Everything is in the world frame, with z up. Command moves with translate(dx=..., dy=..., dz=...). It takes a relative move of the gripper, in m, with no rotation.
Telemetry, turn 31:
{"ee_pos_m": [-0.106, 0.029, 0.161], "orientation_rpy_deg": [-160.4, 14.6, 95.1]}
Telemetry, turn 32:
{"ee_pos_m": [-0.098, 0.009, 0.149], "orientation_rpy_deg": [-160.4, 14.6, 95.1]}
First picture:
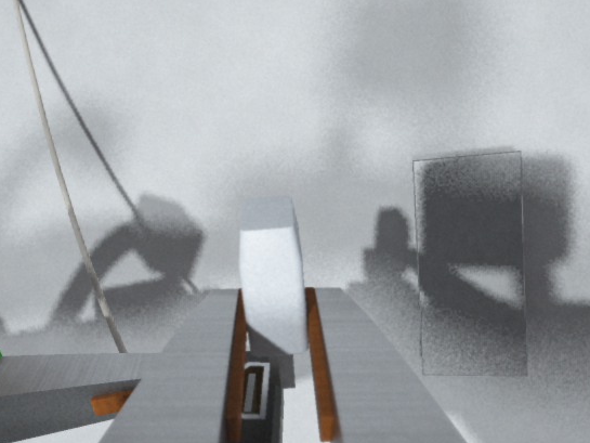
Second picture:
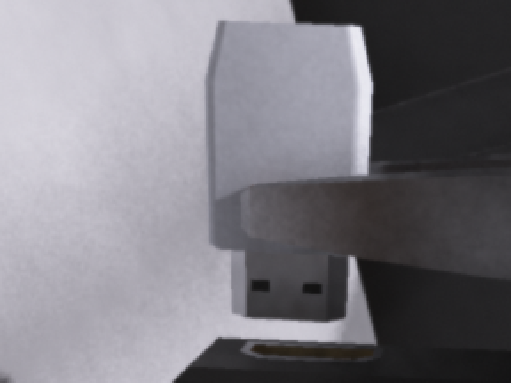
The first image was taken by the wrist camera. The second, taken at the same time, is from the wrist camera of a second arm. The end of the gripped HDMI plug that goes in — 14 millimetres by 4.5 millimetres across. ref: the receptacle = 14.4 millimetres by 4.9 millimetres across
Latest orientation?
[-160.4, 14.6, 95.1]
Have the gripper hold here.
translate(dx=0.000, dy=0.000, dz=0.000)
